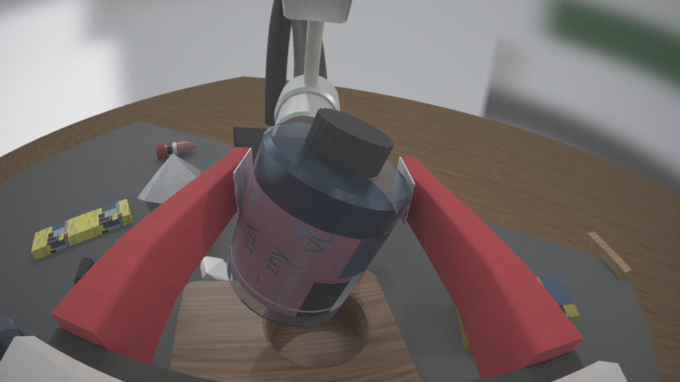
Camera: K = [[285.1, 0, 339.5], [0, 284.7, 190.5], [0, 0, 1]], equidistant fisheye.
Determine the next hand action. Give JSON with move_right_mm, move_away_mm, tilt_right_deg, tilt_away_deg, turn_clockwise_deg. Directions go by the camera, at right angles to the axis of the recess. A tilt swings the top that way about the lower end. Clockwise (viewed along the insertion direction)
{"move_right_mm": 15.7, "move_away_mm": 1.8, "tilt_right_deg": -19, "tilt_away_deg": 0, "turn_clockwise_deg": 0}
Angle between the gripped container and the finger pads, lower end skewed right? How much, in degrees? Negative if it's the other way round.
-19
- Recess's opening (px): [316, 320]
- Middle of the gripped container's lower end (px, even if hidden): [286, 277]
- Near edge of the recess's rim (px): [320, 365]
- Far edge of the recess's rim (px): [314, 283]
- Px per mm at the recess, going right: 1.7
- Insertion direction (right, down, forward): [-0.08, 0.86, 0.50]
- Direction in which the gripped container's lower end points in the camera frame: [-0.40, 0.81, 0.43]
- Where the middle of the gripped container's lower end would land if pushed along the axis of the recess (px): [290, 323]
